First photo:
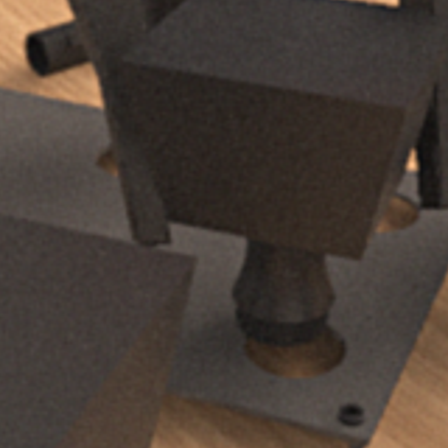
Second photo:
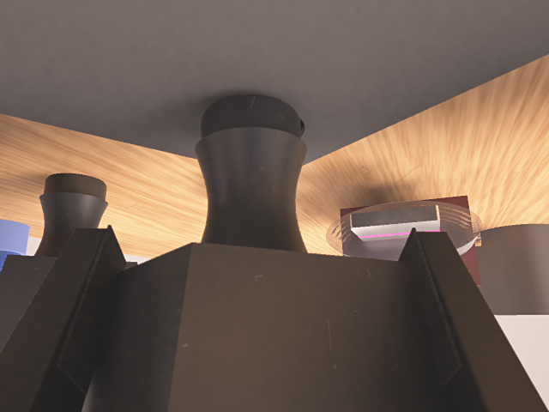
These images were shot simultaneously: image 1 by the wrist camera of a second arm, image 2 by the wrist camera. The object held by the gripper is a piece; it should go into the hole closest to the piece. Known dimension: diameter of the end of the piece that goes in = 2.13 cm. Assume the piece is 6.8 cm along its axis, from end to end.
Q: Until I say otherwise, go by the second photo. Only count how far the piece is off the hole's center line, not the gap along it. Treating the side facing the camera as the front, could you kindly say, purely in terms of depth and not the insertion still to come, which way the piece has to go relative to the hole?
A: Toward the back
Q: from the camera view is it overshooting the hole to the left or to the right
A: to the left
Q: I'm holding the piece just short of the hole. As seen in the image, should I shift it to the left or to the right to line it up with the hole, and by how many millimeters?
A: To the right, 1 mm
